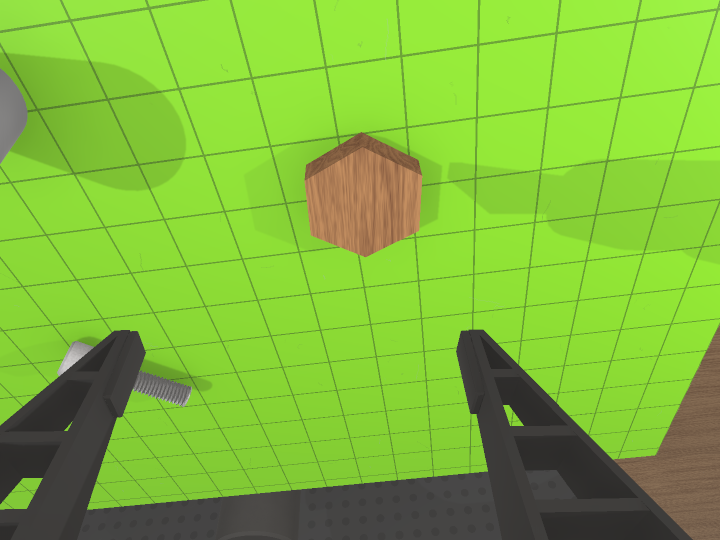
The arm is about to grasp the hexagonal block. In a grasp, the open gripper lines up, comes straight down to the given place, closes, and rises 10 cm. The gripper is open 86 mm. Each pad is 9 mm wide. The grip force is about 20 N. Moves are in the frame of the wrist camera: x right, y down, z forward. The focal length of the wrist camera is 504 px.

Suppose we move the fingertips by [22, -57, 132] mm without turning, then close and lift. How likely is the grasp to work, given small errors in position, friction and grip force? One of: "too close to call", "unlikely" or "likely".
likely

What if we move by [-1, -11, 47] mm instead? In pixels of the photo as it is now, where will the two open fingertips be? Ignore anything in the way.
[196, 293] and [432, 293]

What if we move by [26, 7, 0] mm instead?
[237, 368] and [550, 366]
